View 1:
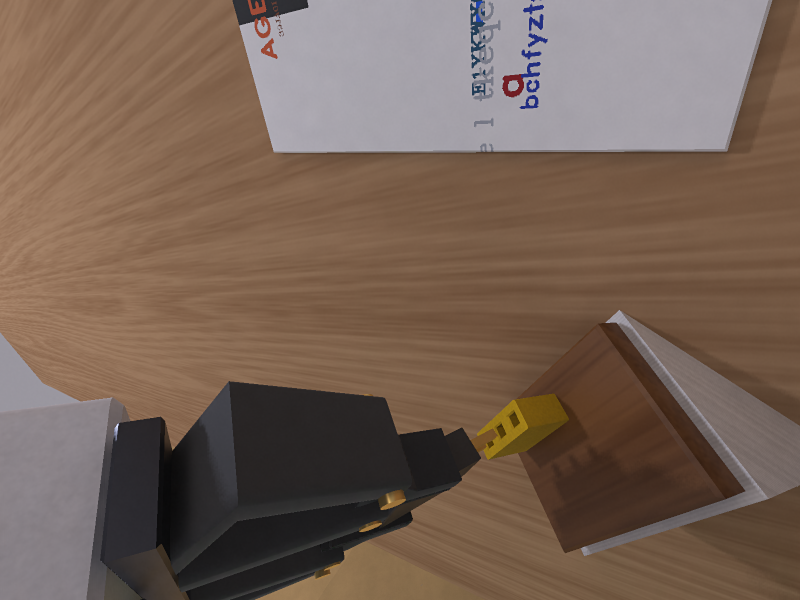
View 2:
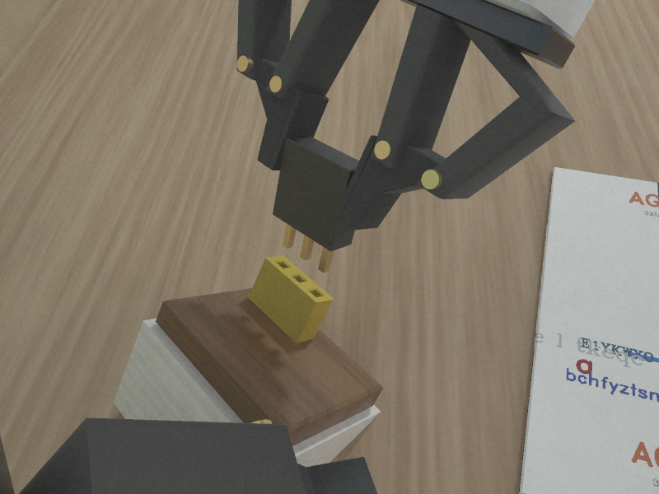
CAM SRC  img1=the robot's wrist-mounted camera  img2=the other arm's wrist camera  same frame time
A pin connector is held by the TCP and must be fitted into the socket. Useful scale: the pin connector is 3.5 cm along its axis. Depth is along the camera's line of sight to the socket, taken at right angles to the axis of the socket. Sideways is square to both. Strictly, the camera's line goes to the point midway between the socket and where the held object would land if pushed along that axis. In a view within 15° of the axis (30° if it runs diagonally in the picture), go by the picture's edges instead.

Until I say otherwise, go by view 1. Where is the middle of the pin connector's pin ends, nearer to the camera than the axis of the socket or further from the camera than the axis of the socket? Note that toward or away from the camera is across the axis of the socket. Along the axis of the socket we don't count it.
Nearer
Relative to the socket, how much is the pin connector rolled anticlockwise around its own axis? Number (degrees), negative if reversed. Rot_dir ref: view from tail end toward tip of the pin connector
+1
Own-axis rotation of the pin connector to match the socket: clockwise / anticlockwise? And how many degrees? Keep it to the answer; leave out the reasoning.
1° clockwise
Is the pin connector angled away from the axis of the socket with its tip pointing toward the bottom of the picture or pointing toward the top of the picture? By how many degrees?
13° up
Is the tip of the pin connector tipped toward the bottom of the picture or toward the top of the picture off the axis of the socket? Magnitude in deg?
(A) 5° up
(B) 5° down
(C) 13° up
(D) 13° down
C
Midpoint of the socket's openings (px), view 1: (500,431)
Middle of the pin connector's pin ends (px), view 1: (483,444)
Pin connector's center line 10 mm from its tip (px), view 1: (456,458)
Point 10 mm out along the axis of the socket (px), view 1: (473,436)
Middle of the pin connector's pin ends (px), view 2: (305,257)
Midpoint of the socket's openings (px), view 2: (299,277)
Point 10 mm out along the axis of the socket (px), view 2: (311,251)
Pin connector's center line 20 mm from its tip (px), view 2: (317,199)
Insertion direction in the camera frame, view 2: [-0.41, 0.84, 0.36]
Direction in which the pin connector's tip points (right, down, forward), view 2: [-0.20, 0.86, 0.47]
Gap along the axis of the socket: 9 mm
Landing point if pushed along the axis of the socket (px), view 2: (294,280)
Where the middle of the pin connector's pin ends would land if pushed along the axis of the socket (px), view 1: (506,439)
